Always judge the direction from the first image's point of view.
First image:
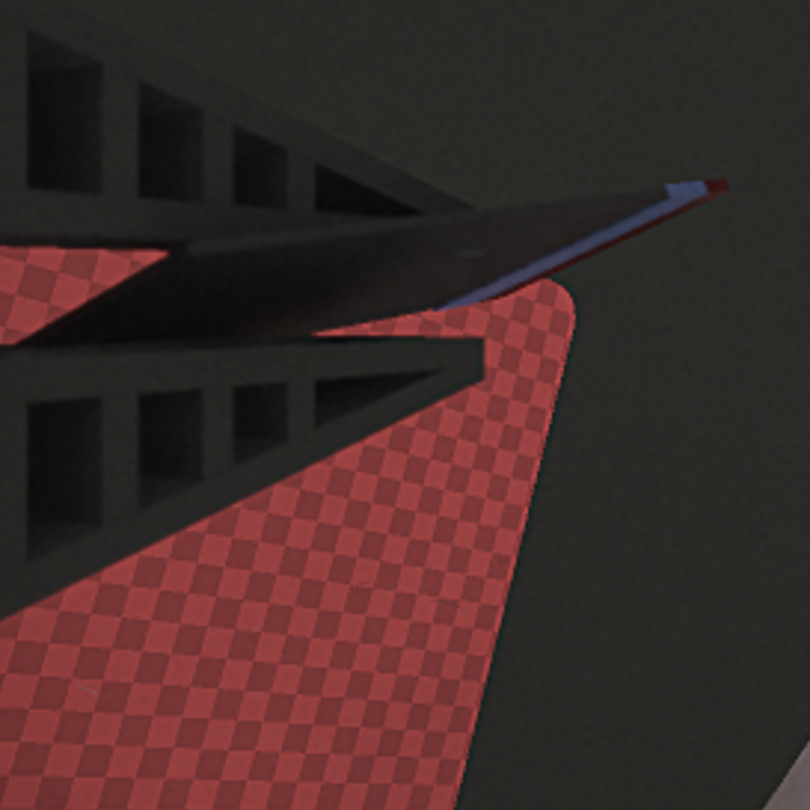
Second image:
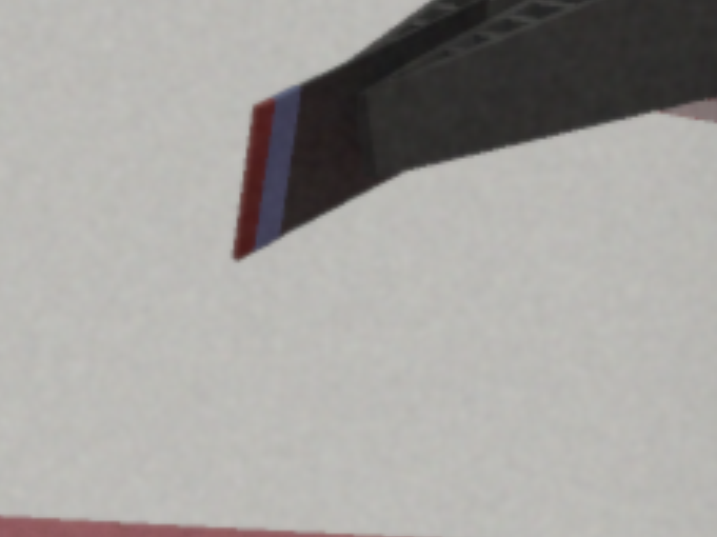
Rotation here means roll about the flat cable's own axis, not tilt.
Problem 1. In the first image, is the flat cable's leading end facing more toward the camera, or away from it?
away
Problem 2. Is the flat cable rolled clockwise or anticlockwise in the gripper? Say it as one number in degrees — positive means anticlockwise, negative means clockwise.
20
